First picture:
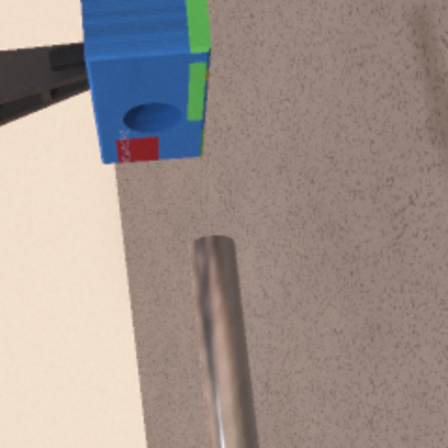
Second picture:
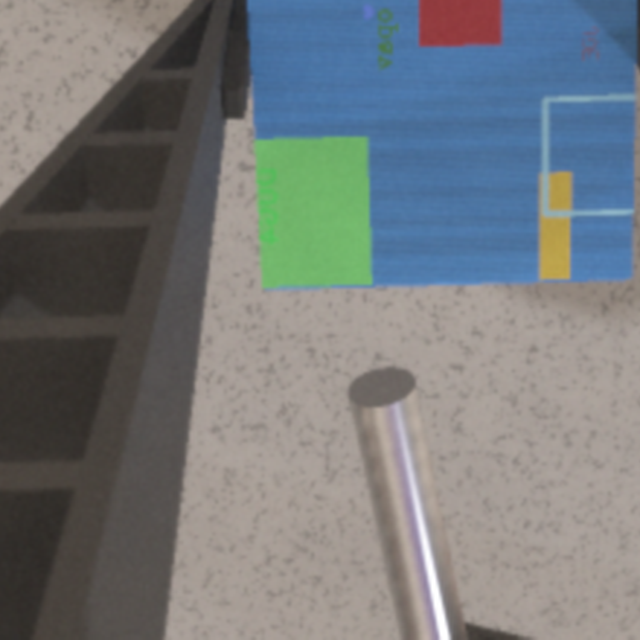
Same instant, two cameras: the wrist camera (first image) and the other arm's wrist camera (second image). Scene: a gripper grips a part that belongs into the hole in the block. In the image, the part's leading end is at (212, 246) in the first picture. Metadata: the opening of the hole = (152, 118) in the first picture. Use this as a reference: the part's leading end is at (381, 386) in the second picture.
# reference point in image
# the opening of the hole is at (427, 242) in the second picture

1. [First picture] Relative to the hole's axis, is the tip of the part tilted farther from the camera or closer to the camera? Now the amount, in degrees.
Farther, 9°

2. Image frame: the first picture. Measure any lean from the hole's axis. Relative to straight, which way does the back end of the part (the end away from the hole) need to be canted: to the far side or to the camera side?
Far side
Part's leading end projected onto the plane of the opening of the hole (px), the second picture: (376, 209)
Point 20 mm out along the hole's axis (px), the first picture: (160, 212)

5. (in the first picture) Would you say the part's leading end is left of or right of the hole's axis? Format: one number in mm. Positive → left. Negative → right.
-9.6

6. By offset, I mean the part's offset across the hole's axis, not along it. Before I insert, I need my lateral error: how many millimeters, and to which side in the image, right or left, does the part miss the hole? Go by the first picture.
9.6 mm, right
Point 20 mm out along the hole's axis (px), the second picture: (430, 388)

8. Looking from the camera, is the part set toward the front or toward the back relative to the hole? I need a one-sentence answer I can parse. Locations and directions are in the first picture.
It is set toward the back.

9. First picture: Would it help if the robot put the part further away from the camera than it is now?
No
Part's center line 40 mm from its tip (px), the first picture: (232, 434)
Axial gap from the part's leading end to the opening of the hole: 25.7 mm
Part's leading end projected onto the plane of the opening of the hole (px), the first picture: (201, 128)
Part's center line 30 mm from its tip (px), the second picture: (420, 575)
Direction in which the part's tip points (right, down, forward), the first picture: [-0.08, -0.95, 0.31]
